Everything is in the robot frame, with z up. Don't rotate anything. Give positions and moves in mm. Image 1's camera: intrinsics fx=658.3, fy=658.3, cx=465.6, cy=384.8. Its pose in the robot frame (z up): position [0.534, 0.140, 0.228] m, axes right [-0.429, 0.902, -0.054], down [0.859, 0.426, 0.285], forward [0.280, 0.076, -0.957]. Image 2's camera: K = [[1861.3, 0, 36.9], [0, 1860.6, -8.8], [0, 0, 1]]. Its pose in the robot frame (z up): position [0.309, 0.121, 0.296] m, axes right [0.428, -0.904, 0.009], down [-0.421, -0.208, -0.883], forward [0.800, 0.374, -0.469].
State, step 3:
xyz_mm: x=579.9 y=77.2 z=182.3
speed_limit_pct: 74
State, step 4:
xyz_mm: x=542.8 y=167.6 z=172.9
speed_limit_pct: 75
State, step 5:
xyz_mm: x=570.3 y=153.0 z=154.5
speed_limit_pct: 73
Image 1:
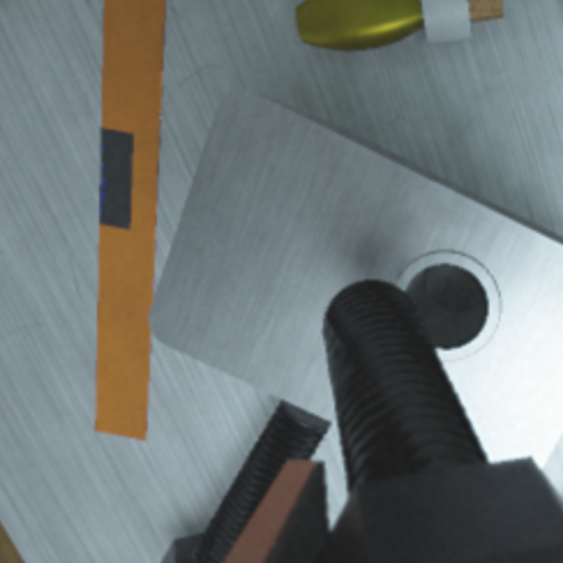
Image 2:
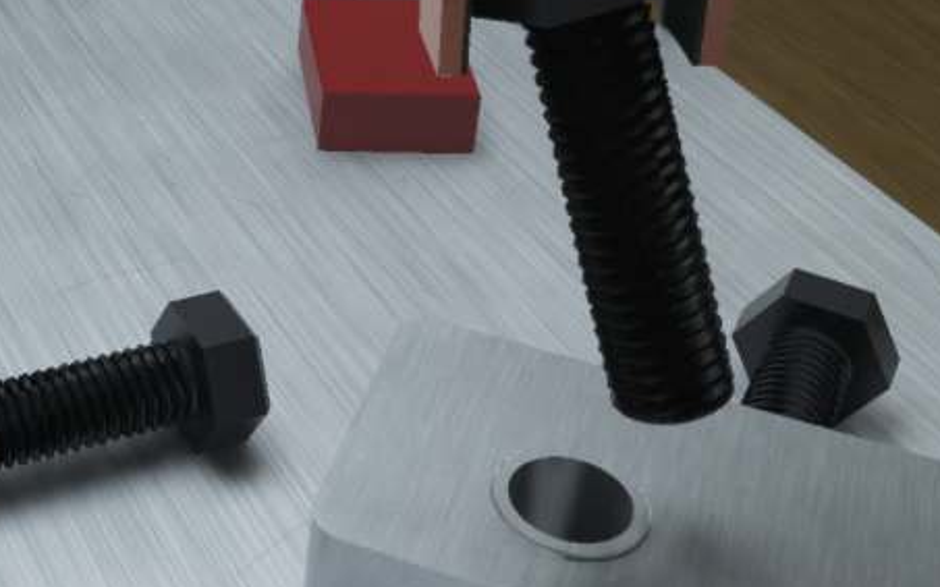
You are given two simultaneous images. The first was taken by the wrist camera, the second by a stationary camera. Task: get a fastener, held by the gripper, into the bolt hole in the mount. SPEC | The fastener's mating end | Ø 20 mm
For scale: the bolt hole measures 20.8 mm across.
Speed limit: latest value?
73%
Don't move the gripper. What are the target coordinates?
x=570.3 y=153.0 z=154.5
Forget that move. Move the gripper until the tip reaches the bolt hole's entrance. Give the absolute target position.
x=565.2 y=165.4 z=131.3
